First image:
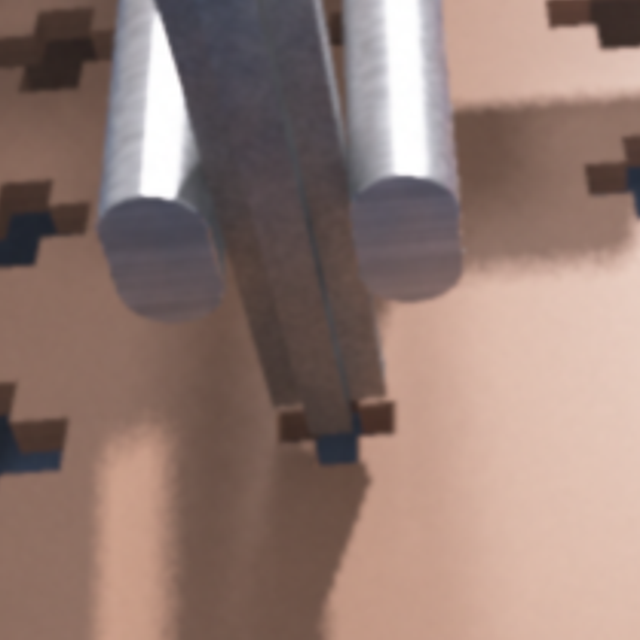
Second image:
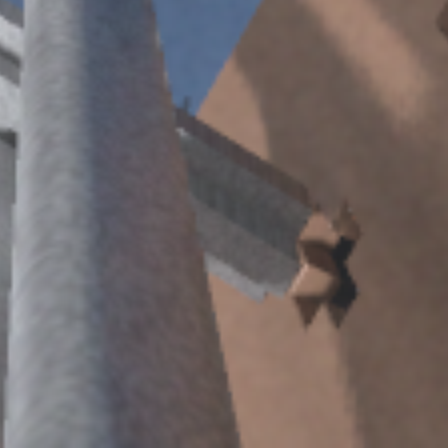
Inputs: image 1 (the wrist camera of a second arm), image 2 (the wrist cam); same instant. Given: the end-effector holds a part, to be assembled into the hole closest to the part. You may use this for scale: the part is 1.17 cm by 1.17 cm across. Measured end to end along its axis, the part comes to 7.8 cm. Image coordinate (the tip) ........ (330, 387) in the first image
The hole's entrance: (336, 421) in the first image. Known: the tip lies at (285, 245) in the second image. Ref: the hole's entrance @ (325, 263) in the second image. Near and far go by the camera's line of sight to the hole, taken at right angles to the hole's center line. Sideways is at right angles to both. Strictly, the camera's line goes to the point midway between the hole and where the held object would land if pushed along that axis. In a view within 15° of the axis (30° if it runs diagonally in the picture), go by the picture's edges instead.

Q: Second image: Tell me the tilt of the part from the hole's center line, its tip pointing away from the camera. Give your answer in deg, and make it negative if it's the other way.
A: -12
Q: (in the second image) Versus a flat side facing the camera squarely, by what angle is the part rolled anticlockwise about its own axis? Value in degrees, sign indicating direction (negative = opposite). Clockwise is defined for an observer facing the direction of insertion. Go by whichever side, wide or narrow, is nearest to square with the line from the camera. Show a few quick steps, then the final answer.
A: Across its tip, its midline runs from (259, 291) to (311, 199)
Square to the camera, that would run from (265, 304) to (305, 189)
So it's rolled about 27° clockwise
So: -27
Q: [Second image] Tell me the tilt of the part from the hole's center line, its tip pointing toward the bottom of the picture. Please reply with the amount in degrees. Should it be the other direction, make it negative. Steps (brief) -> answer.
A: Tip at (285, 245)
30 mm back along its center line: (52, 99)
If it were straight, that would be at (53, 139)
The difference has a component of 37.4 px toward the top of the picture
At about 10.49 px/mm, that's 37.4 / 10.49 = 3.6 mm
Its rear end leans asin(3.6 / 30) = 7° that way, so its tip points toward the bottom of the picture
So: 7
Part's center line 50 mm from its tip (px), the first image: (249, 44)
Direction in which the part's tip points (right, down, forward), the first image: [0.01, 0.52, 0.85]
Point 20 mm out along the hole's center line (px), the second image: (173, 194)
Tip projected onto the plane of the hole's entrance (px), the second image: (324, 263)
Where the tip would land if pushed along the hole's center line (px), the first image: (336, 422)
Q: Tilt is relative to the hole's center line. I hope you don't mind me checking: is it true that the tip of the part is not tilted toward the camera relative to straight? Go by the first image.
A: Yes
